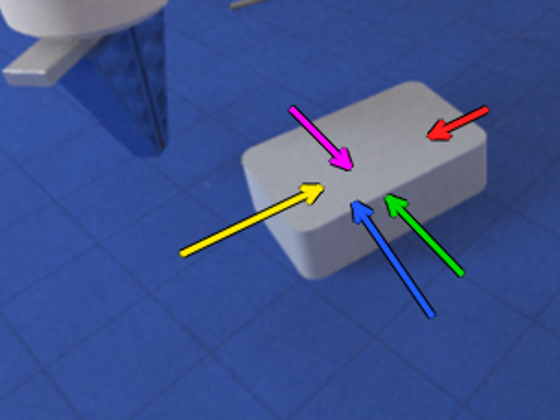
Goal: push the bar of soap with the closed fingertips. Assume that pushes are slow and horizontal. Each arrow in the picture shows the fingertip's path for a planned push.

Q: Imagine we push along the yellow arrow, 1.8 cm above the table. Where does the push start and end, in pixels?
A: From (182, 253) to (319, 188)

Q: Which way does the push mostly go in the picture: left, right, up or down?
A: right

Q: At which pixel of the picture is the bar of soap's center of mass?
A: (368, 169)

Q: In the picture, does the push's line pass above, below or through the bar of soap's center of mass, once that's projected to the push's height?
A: Through it

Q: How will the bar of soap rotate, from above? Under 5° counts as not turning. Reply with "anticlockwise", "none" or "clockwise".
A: none
